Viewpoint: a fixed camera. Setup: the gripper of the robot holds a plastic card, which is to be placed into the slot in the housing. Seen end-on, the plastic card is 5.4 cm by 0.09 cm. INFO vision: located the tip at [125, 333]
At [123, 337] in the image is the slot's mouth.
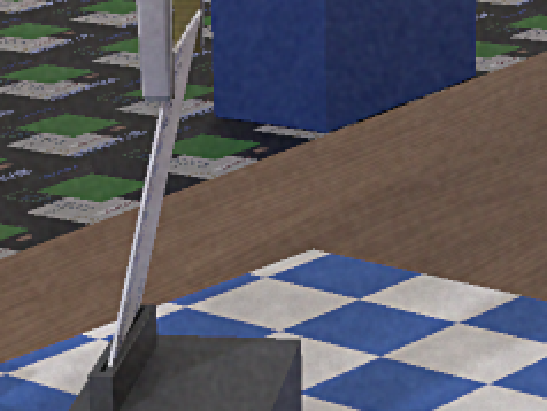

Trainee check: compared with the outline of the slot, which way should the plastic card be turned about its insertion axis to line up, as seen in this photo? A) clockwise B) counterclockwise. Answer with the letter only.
A
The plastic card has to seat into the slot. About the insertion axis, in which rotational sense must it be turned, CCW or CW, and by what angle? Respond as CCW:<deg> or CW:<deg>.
CW:3
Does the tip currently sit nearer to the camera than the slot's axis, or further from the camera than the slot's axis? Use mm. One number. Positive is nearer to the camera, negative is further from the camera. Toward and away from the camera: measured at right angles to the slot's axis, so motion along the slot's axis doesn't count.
-2.8
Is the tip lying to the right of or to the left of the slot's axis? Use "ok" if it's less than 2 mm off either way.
ok
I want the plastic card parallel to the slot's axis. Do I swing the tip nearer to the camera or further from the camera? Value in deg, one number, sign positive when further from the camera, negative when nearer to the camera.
-2
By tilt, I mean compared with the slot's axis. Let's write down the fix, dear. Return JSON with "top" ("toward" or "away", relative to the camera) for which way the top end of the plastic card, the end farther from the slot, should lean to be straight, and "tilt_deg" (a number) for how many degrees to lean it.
{"top": "away", "tilt_deg": 2}
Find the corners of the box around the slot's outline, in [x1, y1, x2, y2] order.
[100, 307, 144, 370]
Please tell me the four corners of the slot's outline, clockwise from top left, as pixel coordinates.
[140, 307], [144, 308], [105, 370], [100, 370]
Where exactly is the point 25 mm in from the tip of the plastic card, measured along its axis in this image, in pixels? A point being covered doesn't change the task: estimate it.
[142, 248]
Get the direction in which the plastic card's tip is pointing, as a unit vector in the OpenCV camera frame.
[-0.21, 0.90, 0.38]
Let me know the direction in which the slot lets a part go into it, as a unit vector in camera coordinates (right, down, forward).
[0.02, 0.93, 0.36]
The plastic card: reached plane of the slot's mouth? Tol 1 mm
yes
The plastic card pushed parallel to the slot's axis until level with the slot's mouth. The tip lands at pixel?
[125, 334]
